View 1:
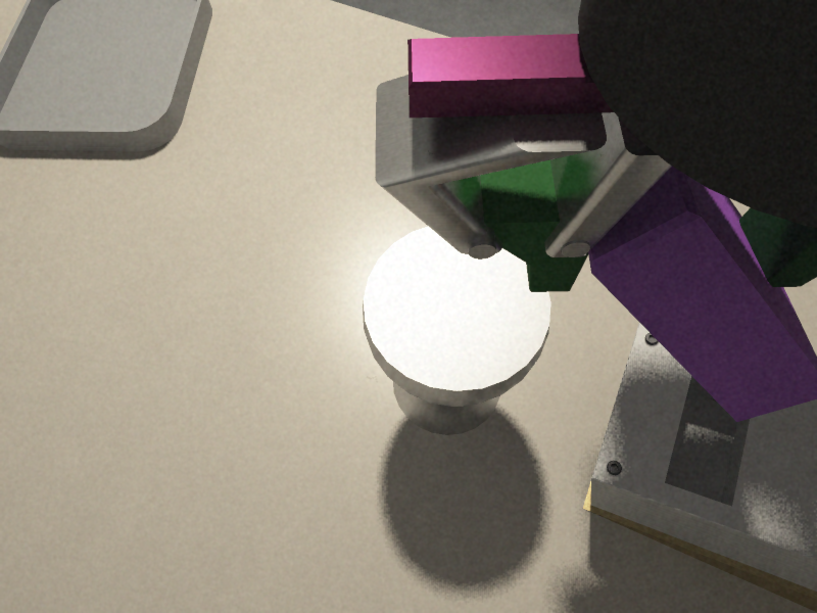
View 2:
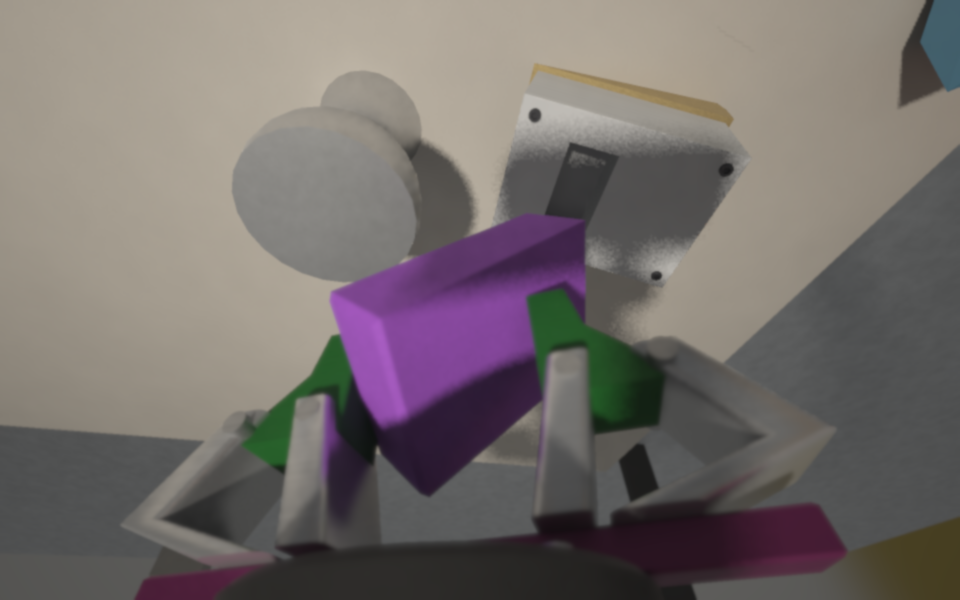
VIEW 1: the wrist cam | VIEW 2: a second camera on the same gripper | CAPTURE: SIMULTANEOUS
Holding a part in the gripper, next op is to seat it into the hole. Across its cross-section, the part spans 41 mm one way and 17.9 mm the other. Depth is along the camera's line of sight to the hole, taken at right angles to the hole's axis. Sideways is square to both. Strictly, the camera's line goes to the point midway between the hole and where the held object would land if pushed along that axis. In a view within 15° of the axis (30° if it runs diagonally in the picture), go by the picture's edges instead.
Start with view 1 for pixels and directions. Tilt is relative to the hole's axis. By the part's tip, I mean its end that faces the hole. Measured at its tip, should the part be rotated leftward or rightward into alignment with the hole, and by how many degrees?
Leftward, 32°

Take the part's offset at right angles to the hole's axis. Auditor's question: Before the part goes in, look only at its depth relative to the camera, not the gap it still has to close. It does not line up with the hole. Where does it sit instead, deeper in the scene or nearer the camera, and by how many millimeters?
Deeper in the scene, 1.8 mm

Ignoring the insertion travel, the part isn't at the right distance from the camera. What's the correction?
Bring it closer to the camera.

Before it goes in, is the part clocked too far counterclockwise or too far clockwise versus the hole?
counterclockwise

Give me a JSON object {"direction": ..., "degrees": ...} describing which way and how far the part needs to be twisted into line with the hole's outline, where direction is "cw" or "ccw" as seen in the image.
{"direction": "cw", "degrees": 25}

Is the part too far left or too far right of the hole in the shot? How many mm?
Left, 2.1 mm

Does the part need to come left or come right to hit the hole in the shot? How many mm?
Right, 2.1 mm

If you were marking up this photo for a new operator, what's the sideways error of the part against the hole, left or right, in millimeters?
Left, 2.1 mm
